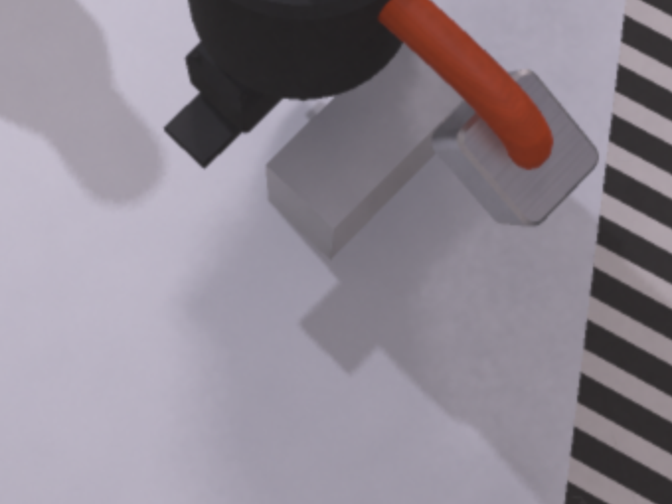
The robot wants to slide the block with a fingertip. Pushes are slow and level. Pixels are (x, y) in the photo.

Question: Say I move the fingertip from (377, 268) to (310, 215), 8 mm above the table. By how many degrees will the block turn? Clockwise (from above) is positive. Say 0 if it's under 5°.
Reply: 36
